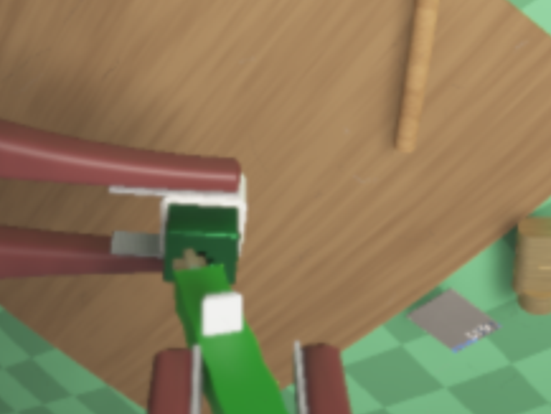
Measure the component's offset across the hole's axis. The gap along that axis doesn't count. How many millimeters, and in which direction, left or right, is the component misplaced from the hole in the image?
2.8 mm, left
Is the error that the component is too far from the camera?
No
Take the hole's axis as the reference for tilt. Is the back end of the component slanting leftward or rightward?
It slants rightward.
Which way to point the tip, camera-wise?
Toward the camera.
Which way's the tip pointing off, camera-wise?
Away from the camera.
